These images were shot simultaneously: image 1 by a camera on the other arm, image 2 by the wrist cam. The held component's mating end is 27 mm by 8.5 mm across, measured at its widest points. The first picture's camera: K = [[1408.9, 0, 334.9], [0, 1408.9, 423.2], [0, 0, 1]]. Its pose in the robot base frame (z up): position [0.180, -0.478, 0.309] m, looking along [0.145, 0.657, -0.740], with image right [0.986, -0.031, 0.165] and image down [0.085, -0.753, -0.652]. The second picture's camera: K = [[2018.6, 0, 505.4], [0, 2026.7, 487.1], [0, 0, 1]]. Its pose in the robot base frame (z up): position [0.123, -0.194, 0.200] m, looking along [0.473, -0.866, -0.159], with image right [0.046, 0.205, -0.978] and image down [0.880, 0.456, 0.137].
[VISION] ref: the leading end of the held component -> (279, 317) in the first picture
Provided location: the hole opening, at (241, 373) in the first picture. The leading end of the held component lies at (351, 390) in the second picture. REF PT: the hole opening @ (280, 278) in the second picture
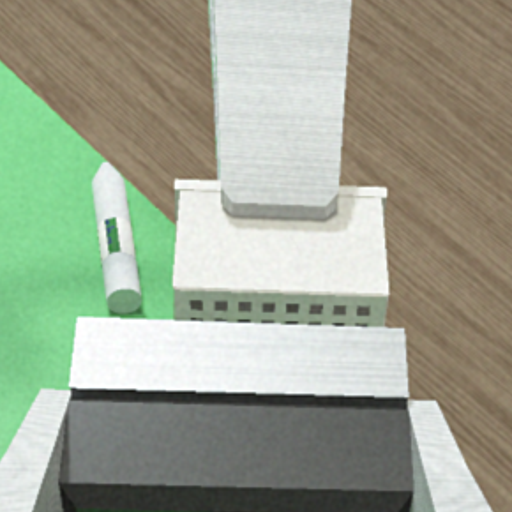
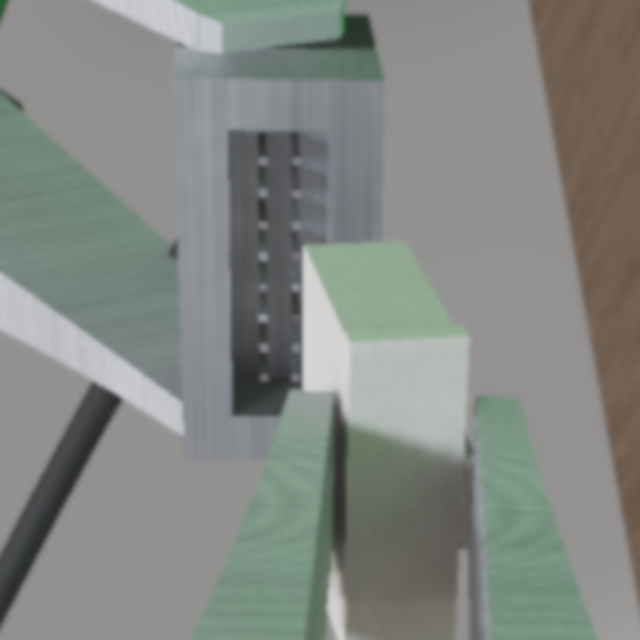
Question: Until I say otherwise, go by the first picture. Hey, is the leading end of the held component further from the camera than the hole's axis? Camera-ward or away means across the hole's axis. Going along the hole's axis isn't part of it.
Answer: Yes
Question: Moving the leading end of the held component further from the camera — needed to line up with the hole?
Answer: No
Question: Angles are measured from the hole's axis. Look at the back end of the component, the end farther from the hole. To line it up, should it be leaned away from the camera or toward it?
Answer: Toward it
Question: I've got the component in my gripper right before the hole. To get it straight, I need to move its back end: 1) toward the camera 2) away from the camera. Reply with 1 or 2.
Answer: 1
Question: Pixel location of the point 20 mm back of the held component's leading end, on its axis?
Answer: (279, 218)
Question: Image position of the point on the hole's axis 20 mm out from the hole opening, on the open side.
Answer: (244, 248)
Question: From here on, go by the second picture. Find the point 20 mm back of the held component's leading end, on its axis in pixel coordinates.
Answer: (399, 499)
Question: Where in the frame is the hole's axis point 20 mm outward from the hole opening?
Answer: (286, 370)
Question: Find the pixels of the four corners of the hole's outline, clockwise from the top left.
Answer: (227, 129), (332, 131), (329, 416), (231, 416)
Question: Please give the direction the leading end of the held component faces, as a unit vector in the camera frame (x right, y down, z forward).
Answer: [-0.25, -0.46, 0.85]
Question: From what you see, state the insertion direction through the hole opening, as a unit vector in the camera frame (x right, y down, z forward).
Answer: [-0.12, -0.47, 0.88]
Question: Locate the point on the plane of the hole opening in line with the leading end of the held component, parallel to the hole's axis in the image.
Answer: (343, 326)
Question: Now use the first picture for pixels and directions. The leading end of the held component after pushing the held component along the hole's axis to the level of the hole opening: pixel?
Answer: (279, 403)
